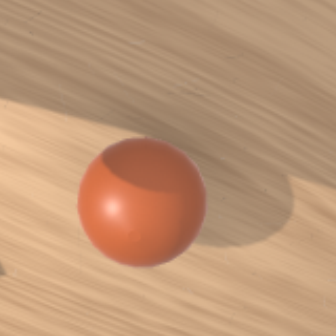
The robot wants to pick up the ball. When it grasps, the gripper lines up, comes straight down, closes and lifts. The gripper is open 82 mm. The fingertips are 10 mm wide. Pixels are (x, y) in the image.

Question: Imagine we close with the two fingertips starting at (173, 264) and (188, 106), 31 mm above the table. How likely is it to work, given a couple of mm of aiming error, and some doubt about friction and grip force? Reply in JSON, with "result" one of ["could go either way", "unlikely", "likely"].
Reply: {"result": "could go either way"}
